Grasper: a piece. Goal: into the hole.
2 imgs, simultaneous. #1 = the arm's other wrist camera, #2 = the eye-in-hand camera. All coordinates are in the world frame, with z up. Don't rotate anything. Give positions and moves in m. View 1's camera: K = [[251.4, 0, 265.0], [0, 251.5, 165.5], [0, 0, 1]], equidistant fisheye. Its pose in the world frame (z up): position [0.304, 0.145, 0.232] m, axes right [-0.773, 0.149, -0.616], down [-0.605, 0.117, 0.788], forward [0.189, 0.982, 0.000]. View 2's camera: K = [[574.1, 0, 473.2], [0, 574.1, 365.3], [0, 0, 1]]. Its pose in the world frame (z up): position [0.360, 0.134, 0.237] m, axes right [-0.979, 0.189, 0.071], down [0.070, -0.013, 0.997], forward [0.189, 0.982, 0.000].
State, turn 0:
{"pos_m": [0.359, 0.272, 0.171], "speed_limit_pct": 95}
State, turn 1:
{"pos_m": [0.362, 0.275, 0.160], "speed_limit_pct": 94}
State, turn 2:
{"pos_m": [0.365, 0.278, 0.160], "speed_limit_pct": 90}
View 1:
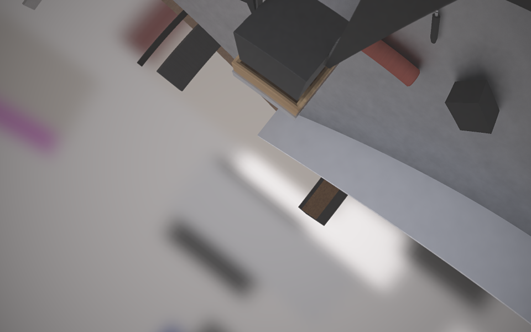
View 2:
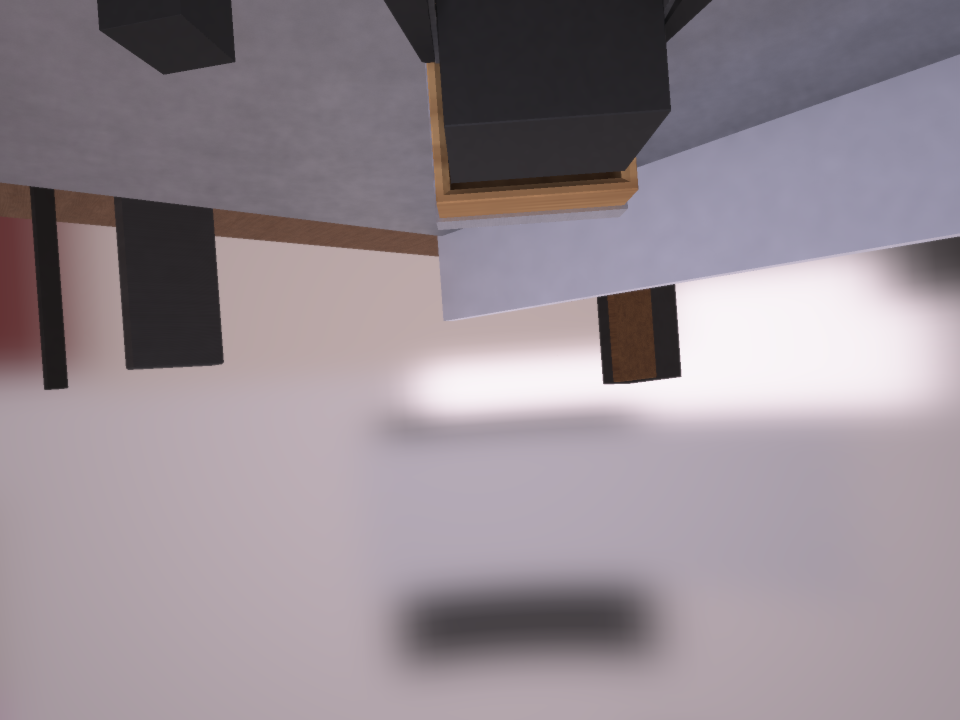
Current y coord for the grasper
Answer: 0.278 m
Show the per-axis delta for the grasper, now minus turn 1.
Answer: [0.003, 0.003, 0.000]
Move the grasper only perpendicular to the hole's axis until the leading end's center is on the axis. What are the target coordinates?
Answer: [0.365, 0.278, 0.160]
